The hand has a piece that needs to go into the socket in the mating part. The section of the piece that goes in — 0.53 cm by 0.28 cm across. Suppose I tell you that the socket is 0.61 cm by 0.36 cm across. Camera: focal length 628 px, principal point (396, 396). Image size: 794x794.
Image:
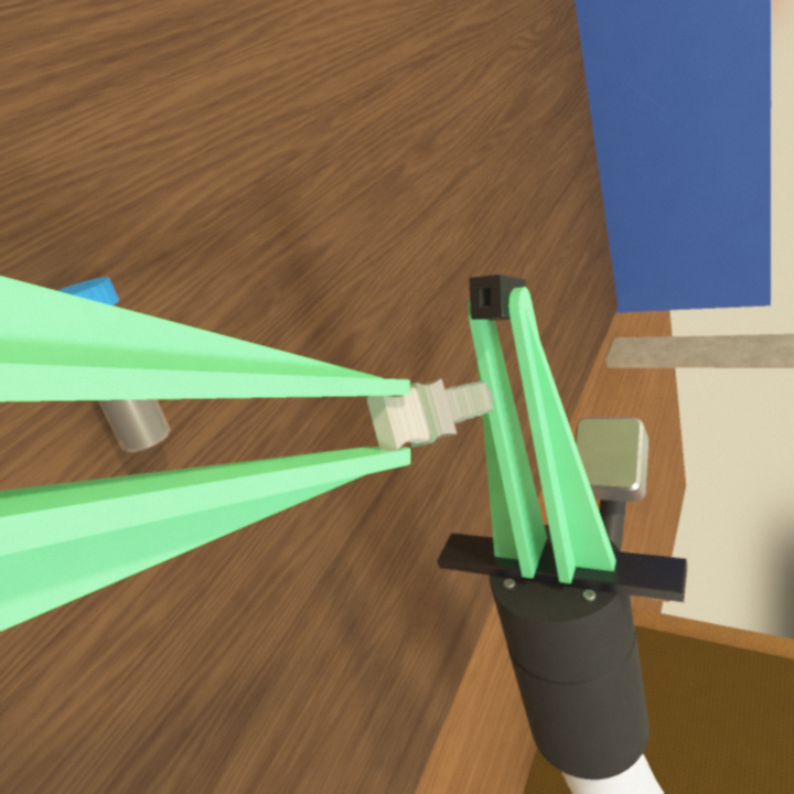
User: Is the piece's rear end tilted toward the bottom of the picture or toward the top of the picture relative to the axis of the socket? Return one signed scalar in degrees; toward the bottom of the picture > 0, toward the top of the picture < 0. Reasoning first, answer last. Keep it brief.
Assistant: Tip at (488, 395)
50 mm back along its center line: (419, 413)
If it were straight, that would be at (416, 414)
The difference has a component of 0.7 px toward the top of the picture
At about 3.88 px/mm, that's 0.7 / 3.88 = 0.2 mm
Its rear end leans asin(0.2 / 50) = 0° that way
Answer: 0

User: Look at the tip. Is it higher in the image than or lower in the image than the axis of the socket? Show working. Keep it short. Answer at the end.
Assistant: Tip at (488, 395), socket at (485, 297)
Gap along the axis ≈ 4.0 mm
Pushed straight in, it lands at (492, 394)
Its miss has a component of 97.7 px toward the bottom of the picture
Scale that way ≈ 3.04 px/mm
Offset = 97.7 / 3.04 = 32.1 mm
Answer: Lower

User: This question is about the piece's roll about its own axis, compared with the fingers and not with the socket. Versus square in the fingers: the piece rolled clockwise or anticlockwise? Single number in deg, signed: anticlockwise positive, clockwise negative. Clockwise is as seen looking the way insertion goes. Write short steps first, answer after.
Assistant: Across its tip, its midline runs from (486, 387) to (490, 403)
Square in the fingers, that would run from (488, 387) to (488, 404)
So it's rolled about 14° anticlockwise
Answer: 14

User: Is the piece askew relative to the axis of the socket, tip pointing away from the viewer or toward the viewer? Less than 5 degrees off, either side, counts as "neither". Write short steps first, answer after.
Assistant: Tip at (488, 395)
50 mm back along its center line: (419, 413)
If it were straight, that would be at (416, 414)
The difference has a component of 3.5 px toward the viewer
At about 3.44 px/mm, that's 3.5 / 3.44 = 1.0 mm
Its rear end leans asin(1.0 / 50) = 1° that way, so its tip points away from the viewer
Answer: neither
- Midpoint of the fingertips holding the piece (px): (396, 420)
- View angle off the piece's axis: 21 degrees
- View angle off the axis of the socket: 22 degrees
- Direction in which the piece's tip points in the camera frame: [0.48, -0.09, 0.87]
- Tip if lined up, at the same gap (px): (480, 296)
